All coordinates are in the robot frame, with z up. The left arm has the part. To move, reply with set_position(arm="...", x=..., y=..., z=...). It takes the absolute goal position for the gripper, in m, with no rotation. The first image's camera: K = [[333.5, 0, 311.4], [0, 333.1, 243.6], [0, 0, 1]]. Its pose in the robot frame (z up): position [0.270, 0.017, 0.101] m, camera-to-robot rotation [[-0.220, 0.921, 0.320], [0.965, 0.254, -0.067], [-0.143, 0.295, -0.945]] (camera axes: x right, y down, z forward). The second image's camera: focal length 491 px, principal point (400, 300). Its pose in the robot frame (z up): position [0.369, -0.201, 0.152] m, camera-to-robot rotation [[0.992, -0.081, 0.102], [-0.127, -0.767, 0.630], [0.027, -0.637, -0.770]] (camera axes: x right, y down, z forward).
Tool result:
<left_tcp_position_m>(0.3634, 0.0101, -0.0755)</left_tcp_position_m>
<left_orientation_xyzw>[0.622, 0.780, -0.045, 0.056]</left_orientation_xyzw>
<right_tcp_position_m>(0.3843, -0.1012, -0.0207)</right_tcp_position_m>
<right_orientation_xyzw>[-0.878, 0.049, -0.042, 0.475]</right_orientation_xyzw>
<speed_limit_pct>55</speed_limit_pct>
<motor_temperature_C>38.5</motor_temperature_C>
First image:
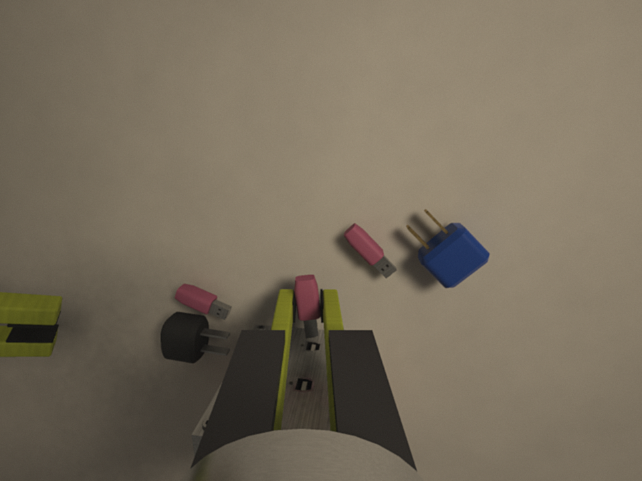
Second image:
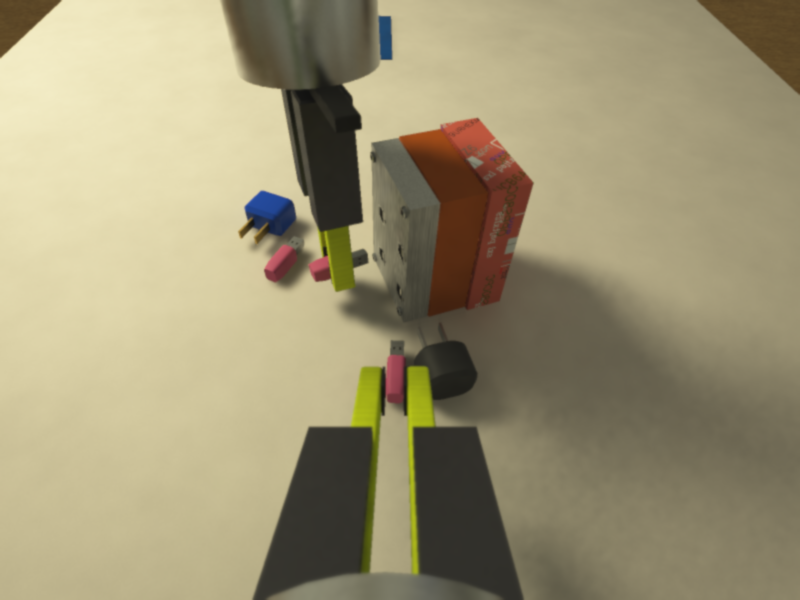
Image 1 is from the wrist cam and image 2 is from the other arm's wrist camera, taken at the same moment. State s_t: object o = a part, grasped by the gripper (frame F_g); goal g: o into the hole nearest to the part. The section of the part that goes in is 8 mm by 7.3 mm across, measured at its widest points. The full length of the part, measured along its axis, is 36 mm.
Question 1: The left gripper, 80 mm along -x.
set_position(arm="left", x=0.2834, y=0.0101, z=-0.0755)
